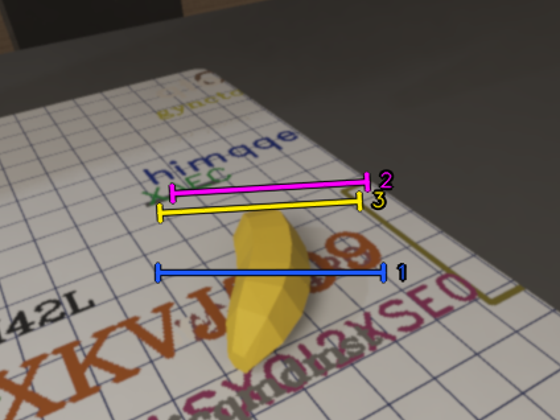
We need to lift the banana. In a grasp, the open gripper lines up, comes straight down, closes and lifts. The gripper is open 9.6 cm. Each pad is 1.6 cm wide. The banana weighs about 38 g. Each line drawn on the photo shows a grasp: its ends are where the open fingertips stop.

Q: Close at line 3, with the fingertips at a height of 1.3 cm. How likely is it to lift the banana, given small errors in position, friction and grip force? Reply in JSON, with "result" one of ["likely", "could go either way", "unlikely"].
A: {"result": "unlikely"}
